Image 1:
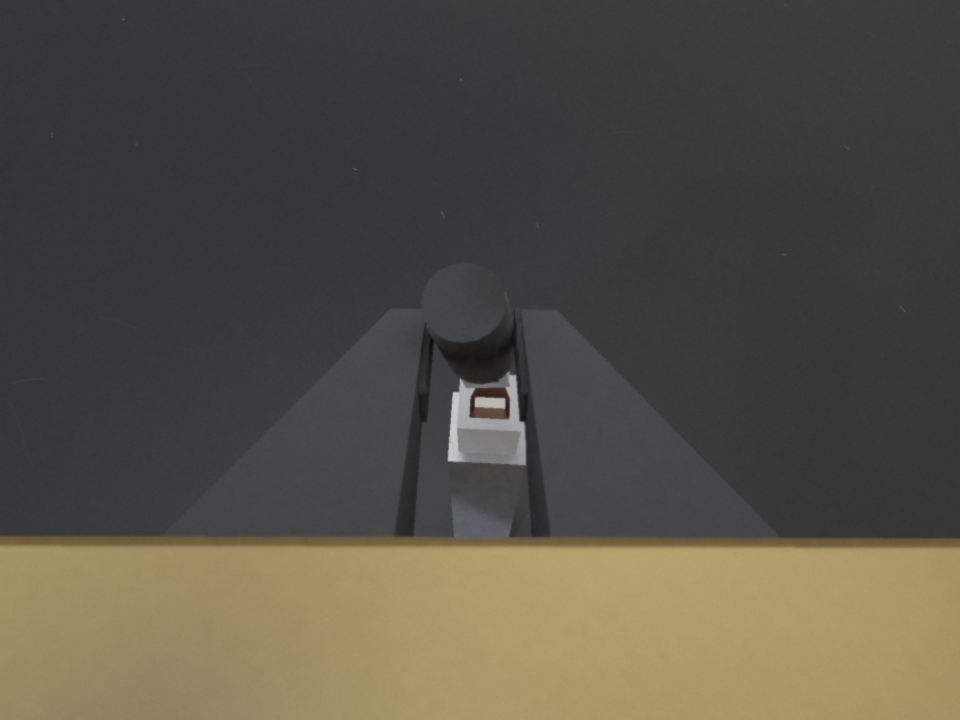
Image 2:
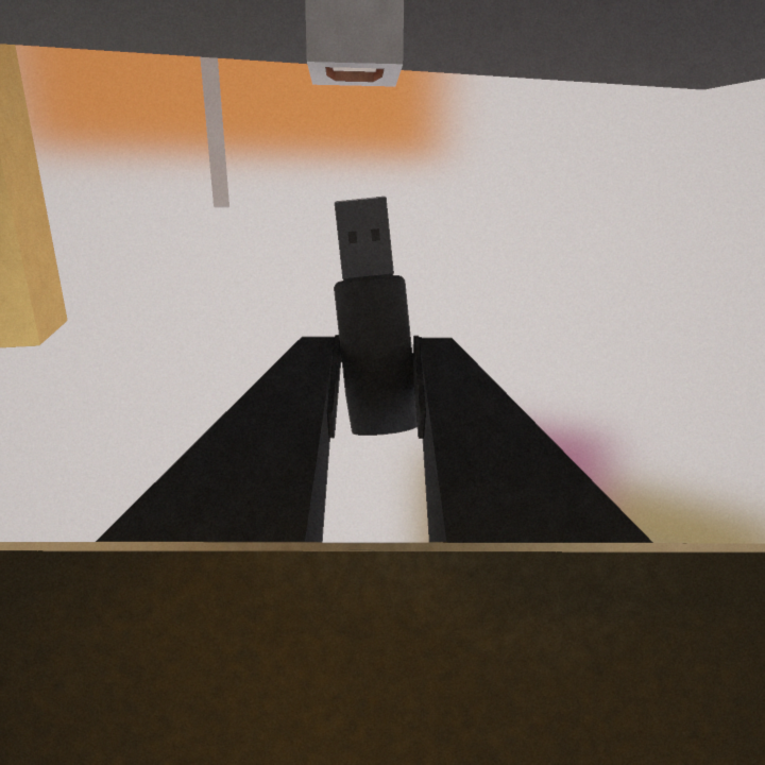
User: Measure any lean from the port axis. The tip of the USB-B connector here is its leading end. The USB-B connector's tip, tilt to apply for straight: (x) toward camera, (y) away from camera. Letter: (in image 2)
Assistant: x

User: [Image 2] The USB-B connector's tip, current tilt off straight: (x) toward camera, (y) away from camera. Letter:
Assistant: y

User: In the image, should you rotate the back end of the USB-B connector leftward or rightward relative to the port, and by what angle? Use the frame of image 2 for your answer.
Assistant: Leftward, 6°

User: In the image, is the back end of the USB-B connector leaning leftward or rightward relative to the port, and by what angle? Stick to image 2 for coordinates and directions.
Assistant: Rightward, 6°

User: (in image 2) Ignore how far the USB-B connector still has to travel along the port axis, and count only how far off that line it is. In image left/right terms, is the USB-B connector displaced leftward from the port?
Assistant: No

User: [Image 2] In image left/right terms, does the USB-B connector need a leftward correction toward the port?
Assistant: Yes

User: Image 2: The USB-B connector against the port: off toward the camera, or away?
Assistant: toward the camera
